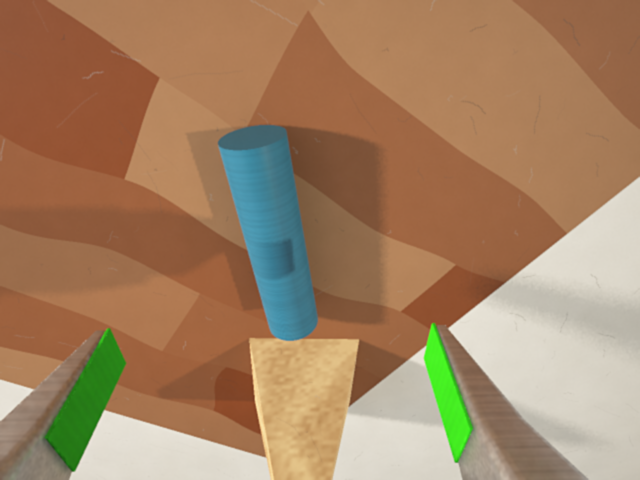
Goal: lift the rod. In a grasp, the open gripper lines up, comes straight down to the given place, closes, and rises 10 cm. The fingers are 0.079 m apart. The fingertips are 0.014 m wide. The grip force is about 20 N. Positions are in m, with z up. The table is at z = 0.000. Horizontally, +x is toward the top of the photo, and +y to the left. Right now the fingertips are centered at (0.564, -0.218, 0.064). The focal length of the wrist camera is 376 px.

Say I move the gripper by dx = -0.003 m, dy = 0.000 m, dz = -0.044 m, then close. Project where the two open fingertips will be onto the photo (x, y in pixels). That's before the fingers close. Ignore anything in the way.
(172, 250) and (393, 248)

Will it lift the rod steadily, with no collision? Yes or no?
No

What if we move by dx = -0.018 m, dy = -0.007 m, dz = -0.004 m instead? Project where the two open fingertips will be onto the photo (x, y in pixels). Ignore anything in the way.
(166, 374) and (435, 369)

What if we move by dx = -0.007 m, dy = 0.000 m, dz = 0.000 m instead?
(127, 363) and (423, 358)

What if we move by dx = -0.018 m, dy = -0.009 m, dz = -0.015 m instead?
(183, 344) and (432, 340)

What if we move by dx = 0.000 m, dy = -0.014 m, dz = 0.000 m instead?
(176, 345) and (482, 340)
